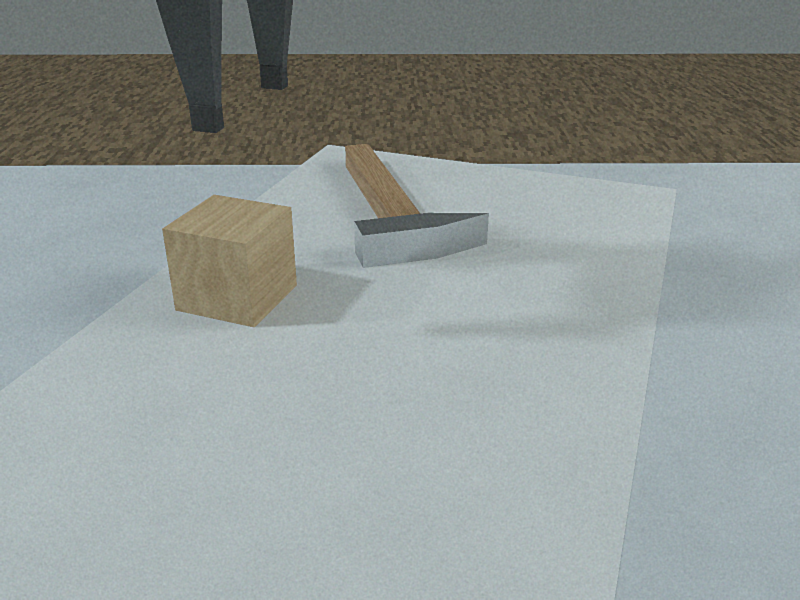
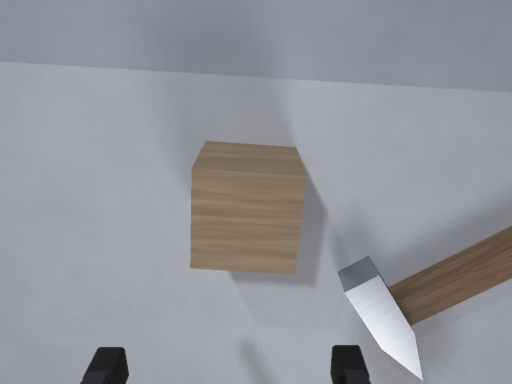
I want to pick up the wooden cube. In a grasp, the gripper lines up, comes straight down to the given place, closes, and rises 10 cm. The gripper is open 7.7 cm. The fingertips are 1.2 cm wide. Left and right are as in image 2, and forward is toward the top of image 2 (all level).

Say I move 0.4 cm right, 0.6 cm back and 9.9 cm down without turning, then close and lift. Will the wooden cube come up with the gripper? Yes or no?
Yes

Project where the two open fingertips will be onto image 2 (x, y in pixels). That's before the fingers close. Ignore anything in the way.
(184, 247) and (309, 245)

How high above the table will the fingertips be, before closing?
3.5 cm

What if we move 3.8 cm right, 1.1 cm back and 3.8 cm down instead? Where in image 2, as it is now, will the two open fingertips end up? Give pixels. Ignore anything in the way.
(233, 318) and (393, 317)

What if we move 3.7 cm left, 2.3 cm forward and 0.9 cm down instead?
(29, 297) and (232, 295)

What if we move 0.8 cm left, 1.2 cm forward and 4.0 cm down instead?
(133, 276) and (299, 274)

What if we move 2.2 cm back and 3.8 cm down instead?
(155, 338) and (313, 336)
